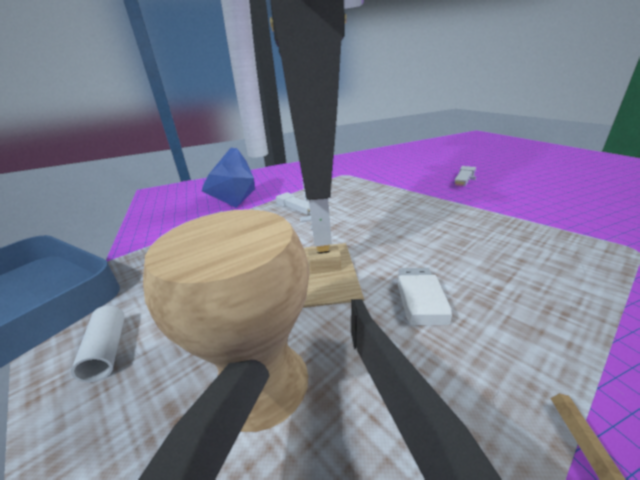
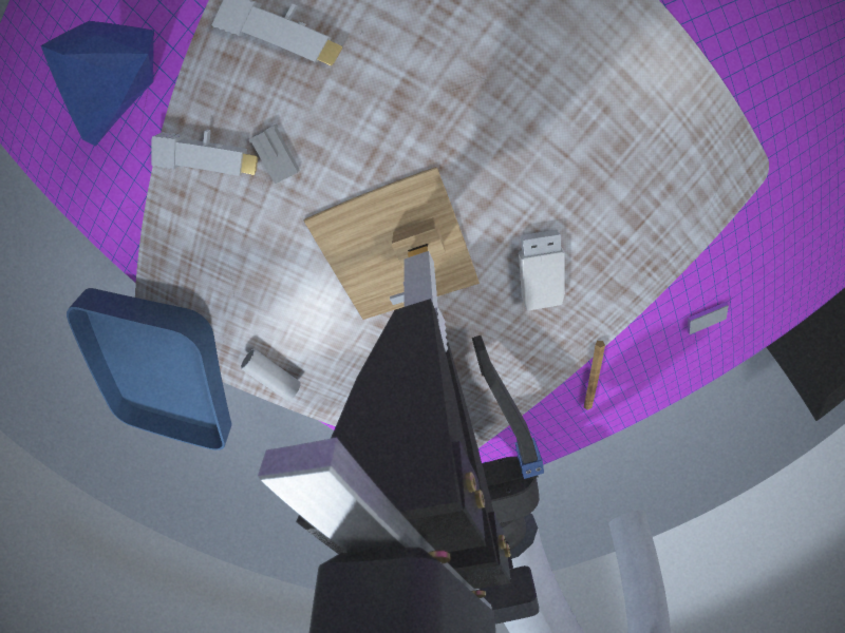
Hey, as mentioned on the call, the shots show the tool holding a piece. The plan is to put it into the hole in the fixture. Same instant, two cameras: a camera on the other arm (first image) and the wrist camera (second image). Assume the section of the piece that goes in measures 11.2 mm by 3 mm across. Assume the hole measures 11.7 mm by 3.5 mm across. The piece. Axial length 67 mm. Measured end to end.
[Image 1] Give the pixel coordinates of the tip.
(323, 250)
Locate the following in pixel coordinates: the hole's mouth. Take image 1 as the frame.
(323, 252)
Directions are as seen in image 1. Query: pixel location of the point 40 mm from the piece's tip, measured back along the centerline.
(319, 208)
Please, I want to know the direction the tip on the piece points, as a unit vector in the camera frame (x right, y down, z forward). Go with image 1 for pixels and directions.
[0.09, 0.79, 0.61]
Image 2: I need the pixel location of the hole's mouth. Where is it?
(418, 249)
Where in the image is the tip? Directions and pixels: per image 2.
(418, 251)
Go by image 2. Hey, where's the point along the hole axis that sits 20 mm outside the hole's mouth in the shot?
(419, 268)
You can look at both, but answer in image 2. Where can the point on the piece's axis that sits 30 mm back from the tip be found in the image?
(420, 288)
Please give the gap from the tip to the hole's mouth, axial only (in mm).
2 mm
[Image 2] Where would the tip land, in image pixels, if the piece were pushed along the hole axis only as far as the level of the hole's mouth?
(418, 249)
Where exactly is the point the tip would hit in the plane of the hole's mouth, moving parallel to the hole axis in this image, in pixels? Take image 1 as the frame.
(323, 252)
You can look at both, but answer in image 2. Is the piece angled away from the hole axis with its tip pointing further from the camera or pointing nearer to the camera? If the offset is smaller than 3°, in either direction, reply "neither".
Nearer
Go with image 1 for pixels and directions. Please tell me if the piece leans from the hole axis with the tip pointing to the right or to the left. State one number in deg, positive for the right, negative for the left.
1
